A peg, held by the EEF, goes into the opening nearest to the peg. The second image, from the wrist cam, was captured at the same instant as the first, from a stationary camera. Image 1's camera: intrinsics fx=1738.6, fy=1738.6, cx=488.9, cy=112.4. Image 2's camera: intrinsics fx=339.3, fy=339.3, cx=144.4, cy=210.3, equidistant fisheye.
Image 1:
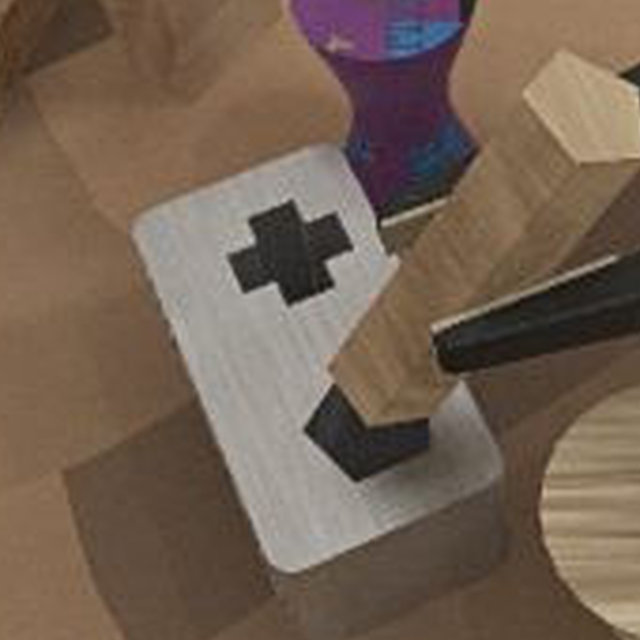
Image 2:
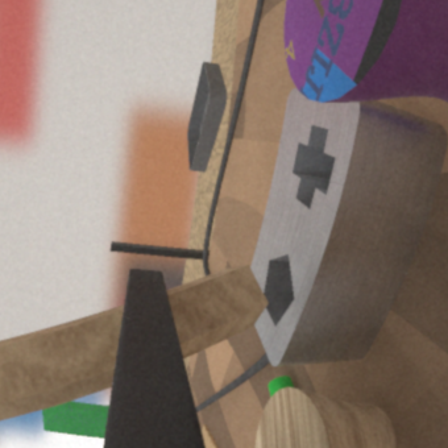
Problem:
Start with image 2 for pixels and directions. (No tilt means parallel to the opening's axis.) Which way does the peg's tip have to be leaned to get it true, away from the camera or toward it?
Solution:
Toward
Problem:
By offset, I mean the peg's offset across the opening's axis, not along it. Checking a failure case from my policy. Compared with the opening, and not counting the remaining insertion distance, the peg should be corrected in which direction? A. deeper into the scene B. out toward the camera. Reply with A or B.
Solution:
A
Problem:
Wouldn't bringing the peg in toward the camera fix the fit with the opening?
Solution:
No
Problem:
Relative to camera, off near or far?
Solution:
Near
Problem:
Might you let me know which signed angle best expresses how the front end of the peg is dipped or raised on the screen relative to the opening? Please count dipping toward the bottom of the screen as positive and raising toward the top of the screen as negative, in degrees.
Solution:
-22°
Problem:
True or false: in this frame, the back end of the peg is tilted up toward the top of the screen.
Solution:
False
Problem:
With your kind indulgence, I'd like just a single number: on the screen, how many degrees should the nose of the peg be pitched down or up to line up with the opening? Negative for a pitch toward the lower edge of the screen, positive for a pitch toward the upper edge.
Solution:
-22°
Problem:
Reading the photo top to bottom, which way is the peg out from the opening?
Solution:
Toward the bottom
